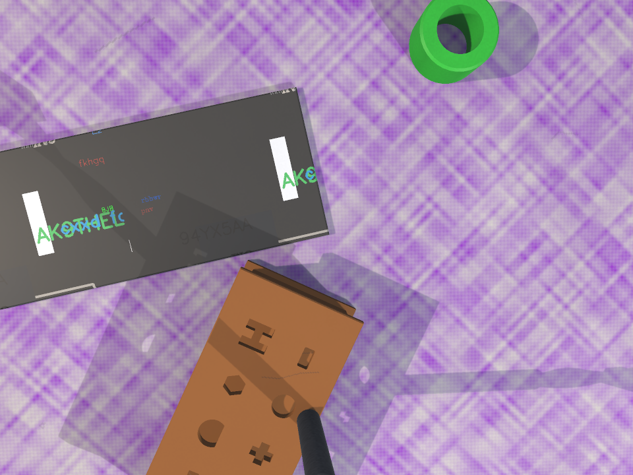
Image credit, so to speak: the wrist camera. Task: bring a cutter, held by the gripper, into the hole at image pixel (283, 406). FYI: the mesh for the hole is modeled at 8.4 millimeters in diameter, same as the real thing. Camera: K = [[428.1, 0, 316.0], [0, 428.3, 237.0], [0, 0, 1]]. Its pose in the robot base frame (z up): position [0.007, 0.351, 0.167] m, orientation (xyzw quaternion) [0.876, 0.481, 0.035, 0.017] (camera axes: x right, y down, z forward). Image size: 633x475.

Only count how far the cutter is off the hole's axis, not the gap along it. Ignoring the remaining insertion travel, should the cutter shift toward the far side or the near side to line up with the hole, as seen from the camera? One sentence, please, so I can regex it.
It should shift toward the near side.

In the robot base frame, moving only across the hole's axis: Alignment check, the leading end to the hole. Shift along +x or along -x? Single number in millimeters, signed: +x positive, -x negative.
-8.4

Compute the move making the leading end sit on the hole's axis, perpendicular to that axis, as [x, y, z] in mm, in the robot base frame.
[-8.4, -4.7, 0.0]

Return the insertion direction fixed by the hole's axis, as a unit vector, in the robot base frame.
[0.00, 0.00, -1.00]

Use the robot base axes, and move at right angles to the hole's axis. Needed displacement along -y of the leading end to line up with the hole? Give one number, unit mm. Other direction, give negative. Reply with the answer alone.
4.7

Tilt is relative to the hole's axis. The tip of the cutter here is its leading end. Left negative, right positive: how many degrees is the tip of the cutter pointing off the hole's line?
-4.4°

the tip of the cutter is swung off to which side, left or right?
left

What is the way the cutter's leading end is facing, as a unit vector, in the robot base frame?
[-0.06, -0.05, -1.00]

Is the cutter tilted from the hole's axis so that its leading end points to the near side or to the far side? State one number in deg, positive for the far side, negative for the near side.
-1.1
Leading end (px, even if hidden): (308,419)
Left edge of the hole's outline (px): (271,406)
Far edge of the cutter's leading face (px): (308,428)
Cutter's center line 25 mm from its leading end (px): (317,463)
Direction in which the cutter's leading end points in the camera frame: [-0.12, -0.08, 0.99]
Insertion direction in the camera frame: [-0.05, -0.06, 1.00]

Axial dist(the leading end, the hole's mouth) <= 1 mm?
Yes
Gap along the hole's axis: 0.4 mm
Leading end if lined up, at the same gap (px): (283,406)
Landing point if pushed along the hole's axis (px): (308,418)
